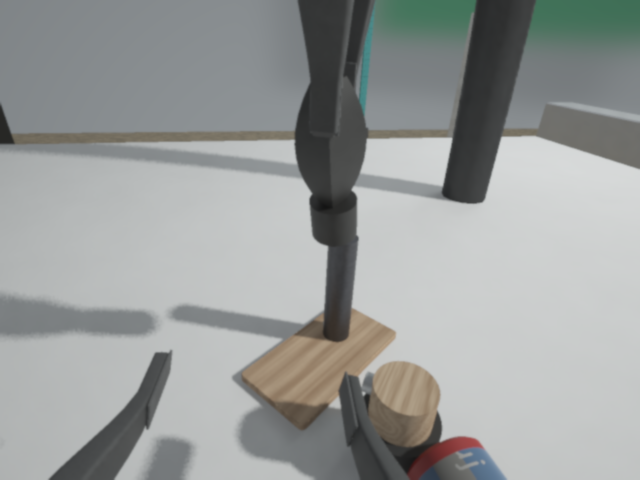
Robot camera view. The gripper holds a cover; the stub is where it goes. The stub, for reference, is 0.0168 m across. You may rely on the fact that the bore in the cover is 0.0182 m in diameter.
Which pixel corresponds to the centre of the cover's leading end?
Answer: (334, 231)
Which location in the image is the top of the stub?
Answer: (343, 236)
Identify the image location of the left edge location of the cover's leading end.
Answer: (311, 231)
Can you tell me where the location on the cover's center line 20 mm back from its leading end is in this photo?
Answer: (333, 199)
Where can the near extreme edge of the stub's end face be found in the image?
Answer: (343, 244)
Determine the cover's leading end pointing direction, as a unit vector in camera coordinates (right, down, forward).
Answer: [0.05, 0.74, 0.67]
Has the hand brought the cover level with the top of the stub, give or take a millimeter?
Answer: no
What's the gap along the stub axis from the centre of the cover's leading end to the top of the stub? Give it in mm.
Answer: 9.9 mm
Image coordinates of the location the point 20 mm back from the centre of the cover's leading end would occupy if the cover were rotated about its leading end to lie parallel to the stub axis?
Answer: (336, 194)
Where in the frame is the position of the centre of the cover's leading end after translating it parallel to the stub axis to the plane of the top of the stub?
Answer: (333, 249)
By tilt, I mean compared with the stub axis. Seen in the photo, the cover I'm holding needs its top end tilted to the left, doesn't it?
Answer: No
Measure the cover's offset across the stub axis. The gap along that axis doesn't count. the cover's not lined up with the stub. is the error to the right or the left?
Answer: to the left
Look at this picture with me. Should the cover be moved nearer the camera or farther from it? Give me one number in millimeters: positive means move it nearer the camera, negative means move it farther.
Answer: -14.1 mm
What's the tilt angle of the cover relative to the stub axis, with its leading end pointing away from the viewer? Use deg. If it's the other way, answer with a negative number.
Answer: 14
